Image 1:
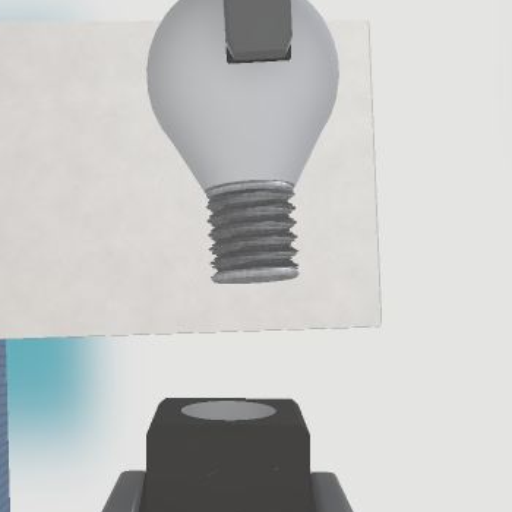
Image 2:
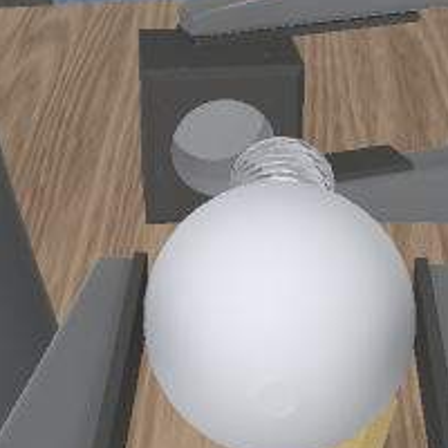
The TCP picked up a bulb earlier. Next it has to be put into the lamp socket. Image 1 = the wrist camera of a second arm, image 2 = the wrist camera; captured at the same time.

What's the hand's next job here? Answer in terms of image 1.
Tilt the bulb's rear end 4° right and 8° toward the camera, pivoting on its leading end. Move the bulb 4.0 mm left and 5.6 mm away from the camera. Then slide it straight in.
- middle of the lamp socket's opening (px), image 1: [228, 410]
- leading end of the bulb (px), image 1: [255, 279]
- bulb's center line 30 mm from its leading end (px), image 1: [243, 86]
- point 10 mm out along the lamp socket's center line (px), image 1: [229, 349]
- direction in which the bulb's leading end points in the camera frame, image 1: [0.06, 1.00, -0.04]
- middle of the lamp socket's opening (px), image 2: [223, 148]
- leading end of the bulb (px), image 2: [281, 181]
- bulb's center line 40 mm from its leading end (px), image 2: [278, 363]
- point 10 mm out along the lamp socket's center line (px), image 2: [230, 176]
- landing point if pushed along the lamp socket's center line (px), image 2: [262, 122]
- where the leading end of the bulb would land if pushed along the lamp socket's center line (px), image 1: [253, 417]

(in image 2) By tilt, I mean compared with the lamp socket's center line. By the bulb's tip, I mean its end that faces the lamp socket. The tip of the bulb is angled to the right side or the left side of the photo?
It is angled to the right side.

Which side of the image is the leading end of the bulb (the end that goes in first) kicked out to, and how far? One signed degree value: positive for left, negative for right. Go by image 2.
-9°

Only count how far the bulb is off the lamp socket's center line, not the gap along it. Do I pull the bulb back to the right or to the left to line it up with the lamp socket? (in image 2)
left

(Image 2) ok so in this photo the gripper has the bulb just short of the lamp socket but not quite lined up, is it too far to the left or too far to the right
too far to the right
